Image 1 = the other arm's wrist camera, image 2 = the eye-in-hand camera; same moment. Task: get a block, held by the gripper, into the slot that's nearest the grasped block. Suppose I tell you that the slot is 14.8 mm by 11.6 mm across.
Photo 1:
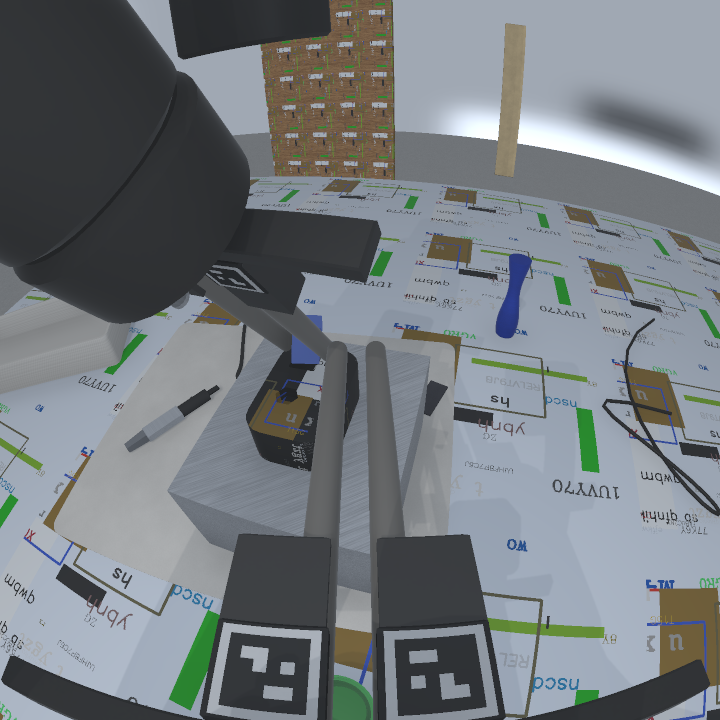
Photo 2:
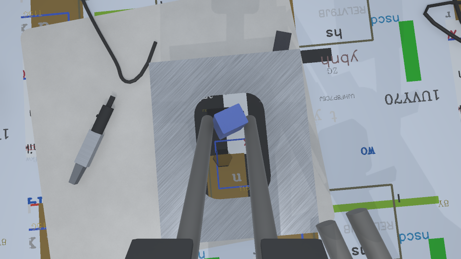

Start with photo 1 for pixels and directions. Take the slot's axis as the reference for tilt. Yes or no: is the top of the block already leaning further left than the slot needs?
no
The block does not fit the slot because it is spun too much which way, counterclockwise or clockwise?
counterclockwise
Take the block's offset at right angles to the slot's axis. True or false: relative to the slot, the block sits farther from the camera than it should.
False
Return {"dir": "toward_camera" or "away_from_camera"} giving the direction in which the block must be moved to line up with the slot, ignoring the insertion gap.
{"dir": "away_from_camera"}
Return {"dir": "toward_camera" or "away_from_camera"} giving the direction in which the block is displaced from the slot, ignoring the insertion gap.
{"dir": "toward_camera"}
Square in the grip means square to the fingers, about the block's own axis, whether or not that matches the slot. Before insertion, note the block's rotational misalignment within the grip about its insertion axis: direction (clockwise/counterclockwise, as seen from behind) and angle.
Counterclockwise, 27°
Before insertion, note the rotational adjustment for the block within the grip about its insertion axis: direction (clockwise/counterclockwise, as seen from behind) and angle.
Clockwise, 27°
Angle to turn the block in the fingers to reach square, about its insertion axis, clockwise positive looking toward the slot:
+27°
